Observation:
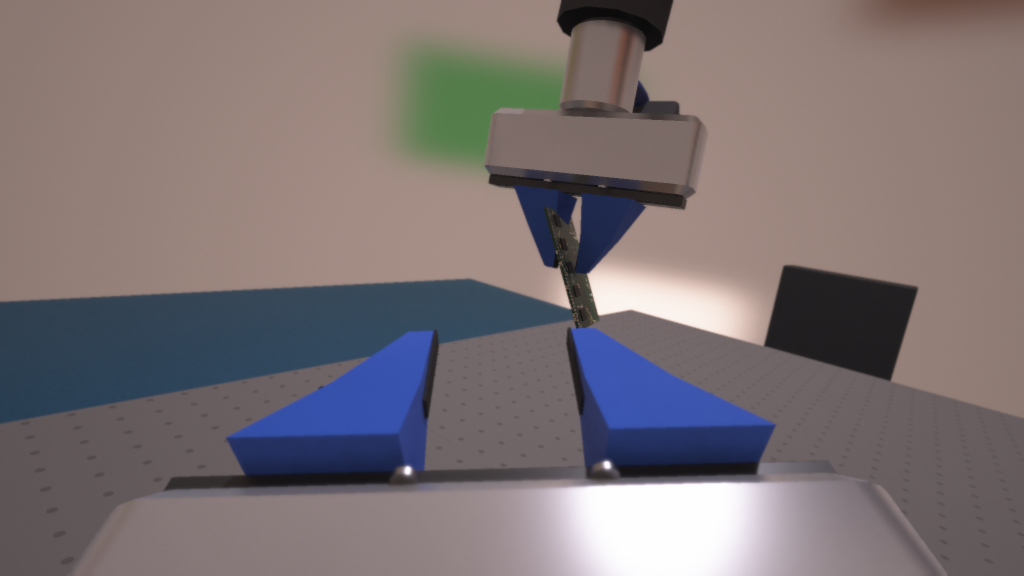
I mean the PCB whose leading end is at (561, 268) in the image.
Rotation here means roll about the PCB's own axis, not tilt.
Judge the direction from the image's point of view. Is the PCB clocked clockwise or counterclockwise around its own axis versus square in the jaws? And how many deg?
26° counterclockwise
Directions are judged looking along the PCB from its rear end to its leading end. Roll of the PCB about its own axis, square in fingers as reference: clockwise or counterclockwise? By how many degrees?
26° clockwise
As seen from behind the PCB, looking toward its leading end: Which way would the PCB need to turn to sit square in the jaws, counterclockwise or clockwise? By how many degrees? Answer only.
26° counterclockwise
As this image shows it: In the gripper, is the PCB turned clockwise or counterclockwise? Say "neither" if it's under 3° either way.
Counterclockwise
